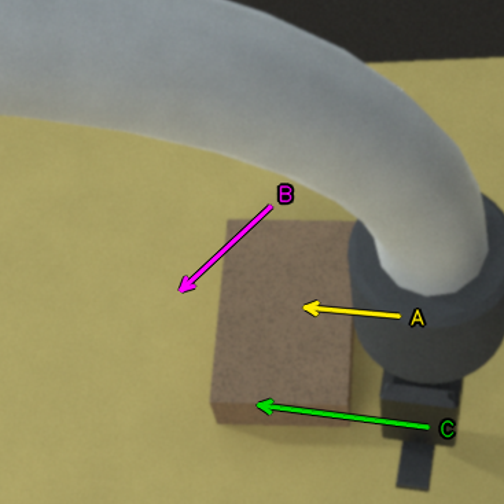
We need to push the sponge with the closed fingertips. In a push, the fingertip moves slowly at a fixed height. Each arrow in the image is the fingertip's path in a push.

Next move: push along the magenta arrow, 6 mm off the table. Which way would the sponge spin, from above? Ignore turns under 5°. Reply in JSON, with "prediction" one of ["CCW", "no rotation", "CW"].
{"prediction": "CCW"}
